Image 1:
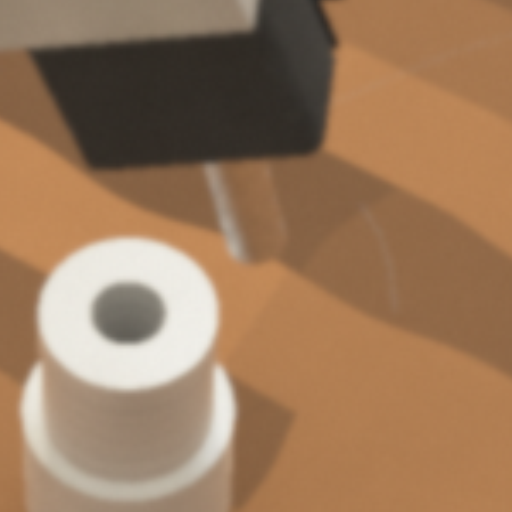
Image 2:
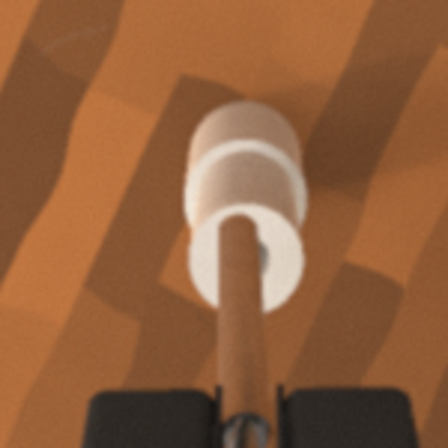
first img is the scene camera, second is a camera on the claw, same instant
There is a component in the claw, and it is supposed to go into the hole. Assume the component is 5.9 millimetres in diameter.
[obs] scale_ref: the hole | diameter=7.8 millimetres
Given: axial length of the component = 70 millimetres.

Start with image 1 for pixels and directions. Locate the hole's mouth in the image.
[128, 312]
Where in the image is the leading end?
[257, 243]
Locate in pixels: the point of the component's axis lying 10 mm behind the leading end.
[241, 186]
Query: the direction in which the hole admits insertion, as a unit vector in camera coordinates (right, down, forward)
[-0.02, 0.61, 0.80]
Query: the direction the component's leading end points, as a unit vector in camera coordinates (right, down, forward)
[0.16, 0.59, 0.79]
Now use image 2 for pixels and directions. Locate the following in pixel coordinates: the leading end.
[237, 228]
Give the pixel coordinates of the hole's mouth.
[246, 259]
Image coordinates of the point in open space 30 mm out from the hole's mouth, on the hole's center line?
[247, 403]
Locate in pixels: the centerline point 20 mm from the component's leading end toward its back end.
[242, 348]
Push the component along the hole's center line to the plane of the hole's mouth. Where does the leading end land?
[238, 181]
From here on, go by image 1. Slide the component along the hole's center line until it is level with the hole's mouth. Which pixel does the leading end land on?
[254, 318]
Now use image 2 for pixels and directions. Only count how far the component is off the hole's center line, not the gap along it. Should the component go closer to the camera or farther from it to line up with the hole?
Farther
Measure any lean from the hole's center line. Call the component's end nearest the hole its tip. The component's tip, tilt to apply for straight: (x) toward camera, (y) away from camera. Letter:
y
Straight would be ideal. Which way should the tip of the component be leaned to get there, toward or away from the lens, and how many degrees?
Away from the lens, 10.2°
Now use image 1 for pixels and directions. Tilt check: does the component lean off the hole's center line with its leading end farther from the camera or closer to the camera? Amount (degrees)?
0.5 degrees farther
